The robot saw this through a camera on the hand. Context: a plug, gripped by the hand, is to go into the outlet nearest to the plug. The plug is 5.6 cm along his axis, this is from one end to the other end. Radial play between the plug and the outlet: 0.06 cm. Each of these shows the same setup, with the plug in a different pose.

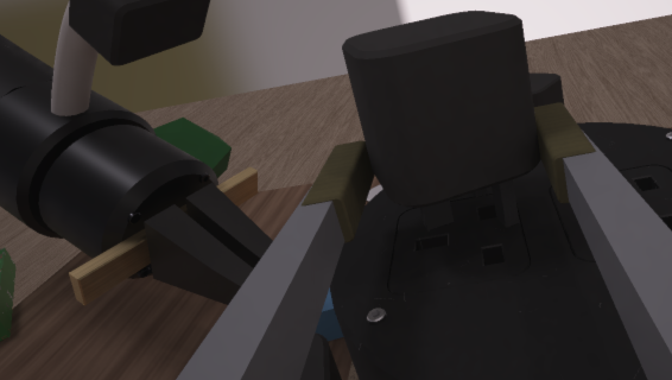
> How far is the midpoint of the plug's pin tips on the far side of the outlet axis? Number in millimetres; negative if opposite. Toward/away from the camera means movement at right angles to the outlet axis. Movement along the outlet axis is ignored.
+4.5
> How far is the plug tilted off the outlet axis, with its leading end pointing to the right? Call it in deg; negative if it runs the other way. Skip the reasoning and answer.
-1.5
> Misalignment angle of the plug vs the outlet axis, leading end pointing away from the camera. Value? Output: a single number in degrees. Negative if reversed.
-2.6
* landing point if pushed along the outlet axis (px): (465, 226)
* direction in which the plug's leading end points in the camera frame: [0.18, 0.93, 0.32]

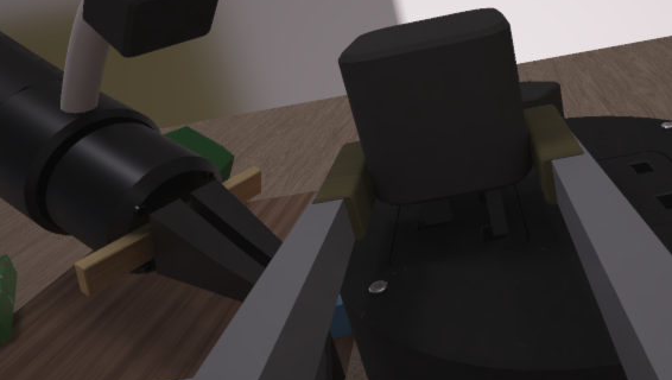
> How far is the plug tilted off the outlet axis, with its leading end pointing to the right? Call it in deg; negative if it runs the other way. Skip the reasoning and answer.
0.0
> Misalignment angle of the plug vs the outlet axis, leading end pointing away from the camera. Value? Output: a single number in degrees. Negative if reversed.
0.0
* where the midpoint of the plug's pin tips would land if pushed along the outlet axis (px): (465, 217)
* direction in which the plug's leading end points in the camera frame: [0.20, 0.92, 0.33]

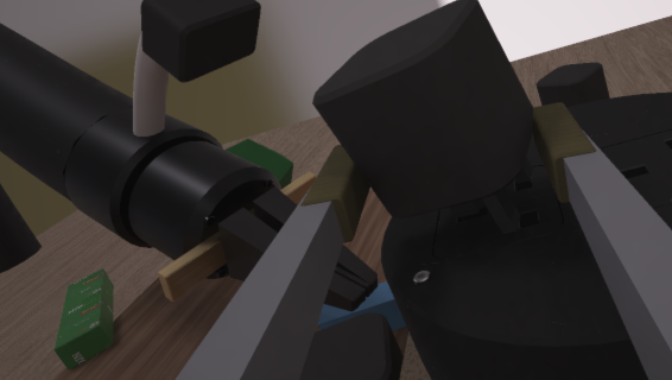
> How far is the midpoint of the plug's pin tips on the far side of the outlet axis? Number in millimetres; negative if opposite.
-4.6
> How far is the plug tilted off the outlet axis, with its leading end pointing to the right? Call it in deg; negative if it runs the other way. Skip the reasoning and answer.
+10.6
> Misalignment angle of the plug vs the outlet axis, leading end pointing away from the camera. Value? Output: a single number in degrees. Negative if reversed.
+3.5
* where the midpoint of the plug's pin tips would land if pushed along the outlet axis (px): (494, 215)
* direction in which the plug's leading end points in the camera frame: [0.48, 0.80, 0.36]

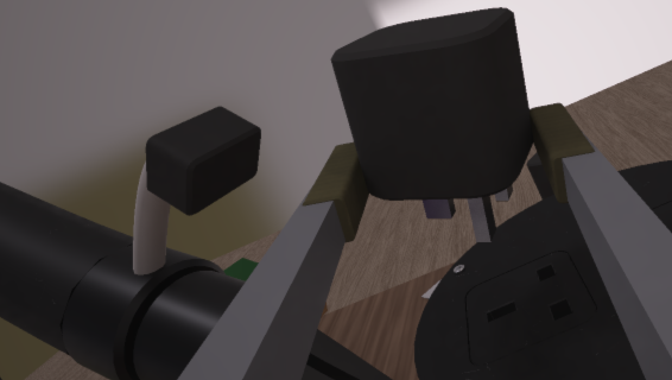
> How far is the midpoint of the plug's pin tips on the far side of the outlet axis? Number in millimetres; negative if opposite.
+0.8
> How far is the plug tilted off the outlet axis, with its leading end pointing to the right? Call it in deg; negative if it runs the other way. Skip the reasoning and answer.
-12.3
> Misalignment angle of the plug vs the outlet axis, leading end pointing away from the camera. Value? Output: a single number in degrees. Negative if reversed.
+9.2
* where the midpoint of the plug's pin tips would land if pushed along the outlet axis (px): (509, 306)
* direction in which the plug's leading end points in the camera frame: [0.20, 0.92, 0.33]

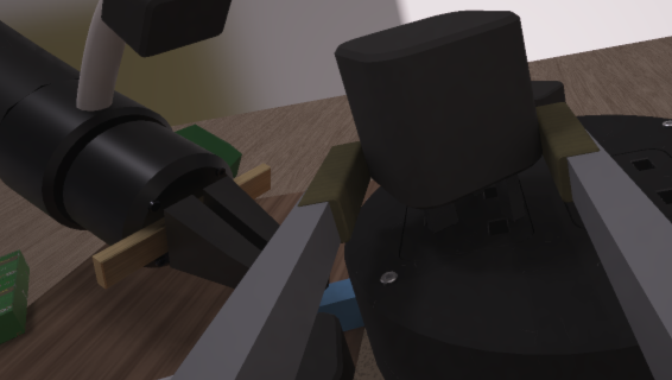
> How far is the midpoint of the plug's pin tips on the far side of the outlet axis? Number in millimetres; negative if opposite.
-5.3
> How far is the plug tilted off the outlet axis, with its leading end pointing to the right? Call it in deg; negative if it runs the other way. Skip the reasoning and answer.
+0.8
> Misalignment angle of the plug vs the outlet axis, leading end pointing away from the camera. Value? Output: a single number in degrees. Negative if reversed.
0.0
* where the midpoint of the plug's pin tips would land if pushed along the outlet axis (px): (467, 221)
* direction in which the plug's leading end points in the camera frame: [0.21, 0.92, 0.33]

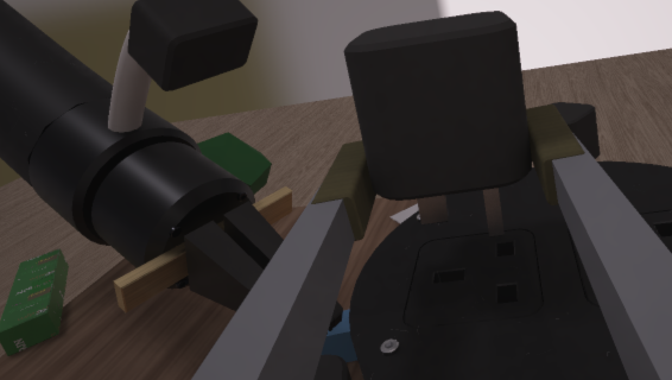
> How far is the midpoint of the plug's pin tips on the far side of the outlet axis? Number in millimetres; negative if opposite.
+4.2
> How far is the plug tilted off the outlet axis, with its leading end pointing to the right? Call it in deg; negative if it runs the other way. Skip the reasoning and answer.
-2.4
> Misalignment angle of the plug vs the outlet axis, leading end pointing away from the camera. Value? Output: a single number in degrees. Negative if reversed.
-1.6
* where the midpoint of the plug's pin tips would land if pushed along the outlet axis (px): (470, 265)
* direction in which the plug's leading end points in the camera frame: [0.15, 0.95, 0.29]
